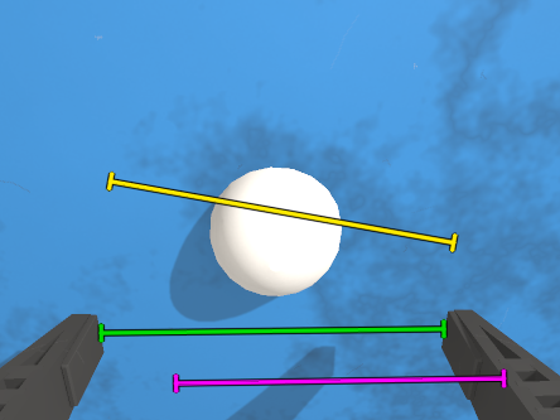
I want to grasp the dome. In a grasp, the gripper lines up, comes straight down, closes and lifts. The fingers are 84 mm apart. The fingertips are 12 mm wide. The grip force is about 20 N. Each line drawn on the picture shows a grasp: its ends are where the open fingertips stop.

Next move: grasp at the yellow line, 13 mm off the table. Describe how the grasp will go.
It slips out of the fingers as they lift.
